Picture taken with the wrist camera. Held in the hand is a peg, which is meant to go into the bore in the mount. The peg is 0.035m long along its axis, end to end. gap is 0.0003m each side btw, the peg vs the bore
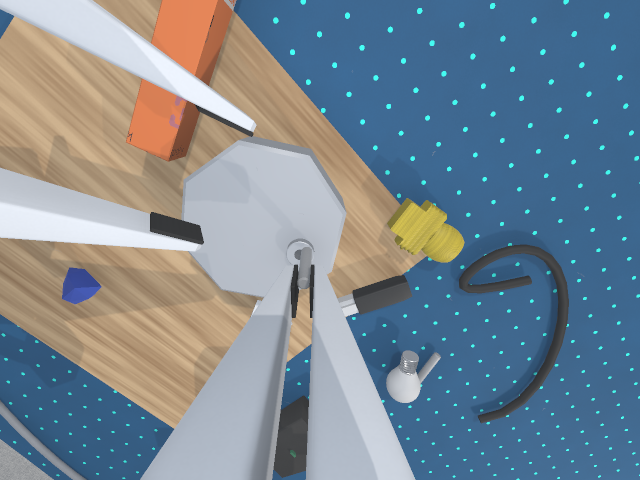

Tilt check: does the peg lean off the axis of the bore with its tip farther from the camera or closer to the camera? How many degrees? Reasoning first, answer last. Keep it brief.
Tip at (306, 251)
30 mm back along its center line: (304, 279)
If it were straight, that would be at (304, 279)
The difference has a component of 0.1 px closer to the camera
At about 2.07 px/mm, that's 0.1 / 2.07 = 0.0 mm
Its back end leans asin(0.0 / 30) = 0° that way
Final answer: 0 degrees
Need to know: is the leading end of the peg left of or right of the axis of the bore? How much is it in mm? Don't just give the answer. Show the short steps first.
Tip at (306, 251), bore at (300, 254)
Gap along the axis ≈ 2.4 mm
Pushed straight in, it lands at (306, 249)
Its miss has a component of 6.2 px right
Scale that way ≈ 1.91 px/mm
Offset = 6.2 / 1.91 = 3.2 mm
Final answer: right, 3.2 mm
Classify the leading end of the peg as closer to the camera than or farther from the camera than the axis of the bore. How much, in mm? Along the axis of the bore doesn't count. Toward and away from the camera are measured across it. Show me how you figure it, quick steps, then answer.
Tip at (306, 251), bore at (300, 254)
Gap along the axis ≈ 2.4 mm
Pushed straight in, it lands at (306, 249)
Its miss has a component of 6.2 px closer to the camera
Scale that way ≈ 1.75 px/mm
Offset = 6.2 / 1.75 = 3.5 mm
Final answer: closer, 3.5 mm
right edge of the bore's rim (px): (305, 255)
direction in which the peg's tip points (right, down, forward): [0.00, -0.36, 0.93]
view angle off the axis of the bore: 24 degrees
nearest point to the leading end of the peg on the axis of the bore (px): (299, 256)
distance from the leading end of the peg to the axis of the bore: 4.8 mm
